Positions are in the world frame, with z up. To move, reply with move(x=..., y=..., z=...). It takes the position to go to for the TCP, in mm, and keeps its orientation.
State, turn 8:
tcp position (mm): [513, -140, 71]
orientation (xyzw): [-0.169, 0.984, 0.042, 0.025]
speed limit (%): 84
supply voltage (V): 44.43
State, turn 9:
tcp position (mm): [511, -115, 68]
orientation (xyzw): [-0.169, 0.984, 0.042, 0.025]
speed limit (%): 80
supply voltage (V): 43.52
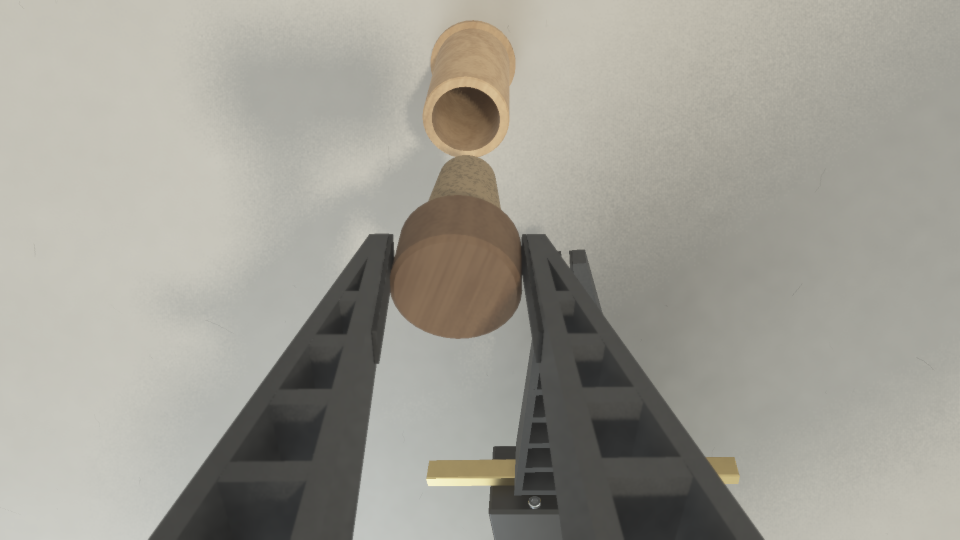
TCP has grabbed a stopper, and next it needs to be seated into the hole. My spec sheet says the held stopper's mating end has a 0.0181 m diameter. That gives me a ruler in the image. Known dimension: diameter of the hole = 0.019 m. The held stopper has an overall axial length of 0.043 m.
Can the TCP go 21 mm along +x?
move(x=532, y=-115, z=68)
